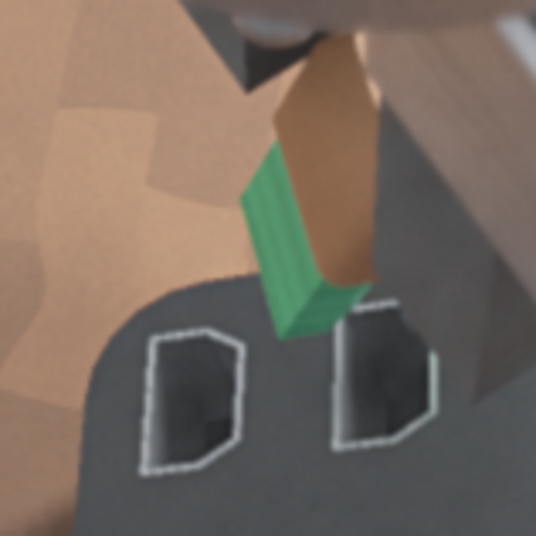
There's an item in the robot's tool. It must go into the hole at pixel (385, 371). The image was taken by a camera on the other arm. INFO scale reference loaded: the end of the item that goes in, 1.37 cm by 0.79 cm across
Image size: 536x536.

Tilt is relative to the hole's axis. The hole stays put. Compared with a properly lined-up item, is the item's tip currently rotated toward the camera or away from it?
The tip is rotated 24° away from the camera.

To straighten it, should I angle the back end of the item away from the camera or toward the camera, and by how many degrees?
Away from the camera, 24 degrees

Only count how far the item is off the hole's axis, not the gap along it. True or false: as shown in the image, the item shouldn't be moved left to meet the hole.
True

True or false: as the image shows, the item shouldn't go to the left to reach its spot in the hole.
True

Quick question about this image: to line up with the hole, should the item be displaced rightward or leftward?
It should be displaced rightward.

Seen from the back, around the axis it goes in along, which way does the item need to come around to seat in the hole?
Clockwise

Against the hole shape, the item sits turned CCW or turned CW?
CCW

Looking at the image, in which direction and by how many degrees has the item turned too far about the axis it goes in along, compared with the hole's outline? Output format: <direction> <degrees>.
counterclockwise 18

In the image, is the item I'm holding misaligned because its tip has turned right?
No

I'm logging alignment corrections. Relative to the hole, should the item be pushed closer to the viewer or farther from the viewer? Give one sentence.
It should be pushed closer to the viewer.

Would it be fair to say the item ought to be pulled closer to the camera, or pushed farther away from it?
pulled

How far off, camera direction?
6.4 mm too far from the camera.
